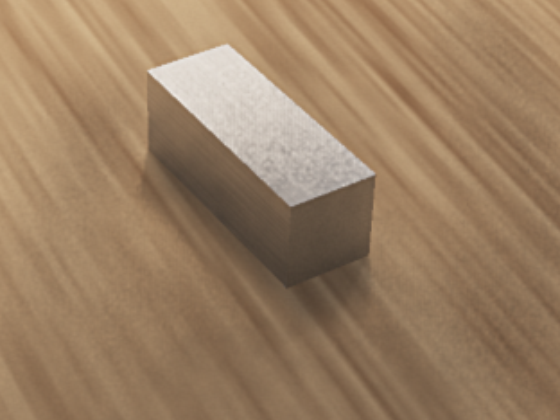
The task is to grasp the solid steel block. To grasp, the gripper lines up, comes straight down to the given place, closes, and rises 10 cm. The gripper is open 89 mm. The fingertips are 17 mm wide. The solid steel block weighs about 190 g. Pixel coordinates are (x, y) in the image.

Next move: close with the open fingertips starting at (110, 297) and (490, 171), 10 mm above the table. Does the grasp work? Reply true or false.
true
